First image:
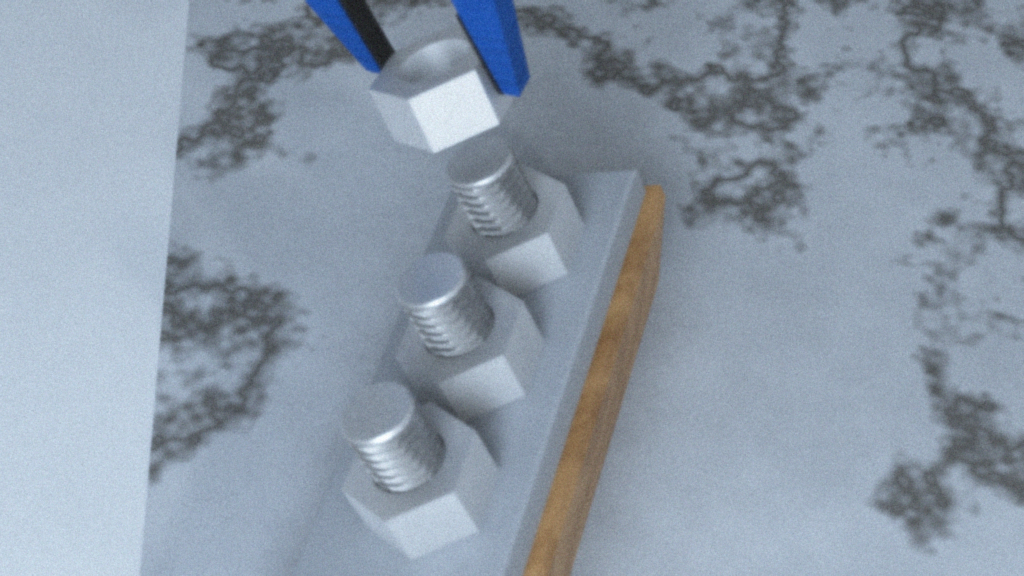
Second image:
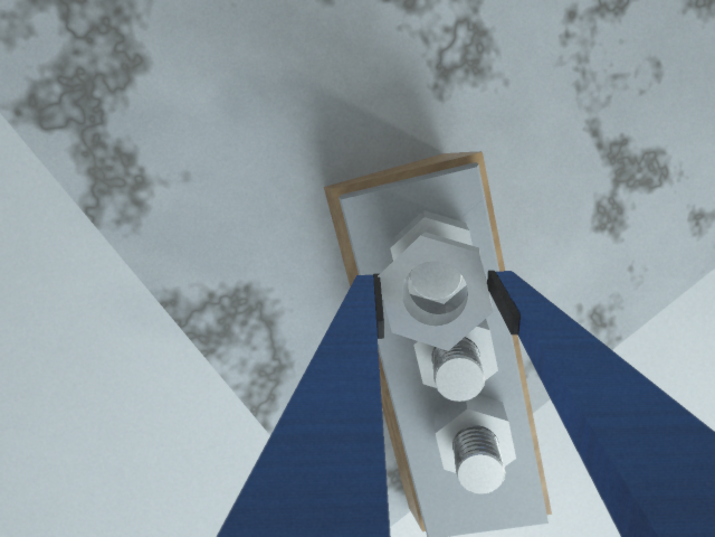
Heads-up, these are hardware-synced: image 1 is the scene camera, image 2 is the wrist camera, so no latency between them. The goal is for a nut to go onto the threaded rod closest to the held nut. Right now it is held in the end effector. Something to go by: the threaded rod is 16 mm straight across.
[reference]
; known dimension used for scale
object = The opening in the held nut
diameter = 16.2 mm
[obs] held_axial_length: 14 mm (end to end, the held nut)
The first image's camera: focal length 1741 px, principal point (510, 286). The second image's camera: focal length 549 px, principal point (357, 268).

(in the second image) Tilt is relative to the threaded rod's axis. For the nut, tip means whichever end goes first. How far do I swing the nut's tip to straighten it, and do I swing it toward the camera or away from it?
9°, toward the camera

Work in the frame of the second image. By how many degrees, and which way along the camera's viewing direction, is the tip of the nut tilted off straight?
9° away from the camera

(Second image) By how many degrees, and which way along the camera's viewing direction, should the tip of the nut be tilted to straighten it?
9° toward the camera

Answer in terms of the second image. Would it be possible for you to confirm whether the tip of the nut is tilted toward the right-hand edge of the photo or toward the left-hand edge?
It is tilted toward the right-hand edge.

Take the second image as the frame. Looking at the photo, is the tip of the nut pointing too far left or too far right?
It's pointing too far right.

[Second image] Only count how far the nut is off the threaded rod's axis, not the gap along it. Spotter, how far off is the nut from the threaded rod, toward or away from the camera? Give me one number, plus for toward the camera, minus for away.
+1 mm
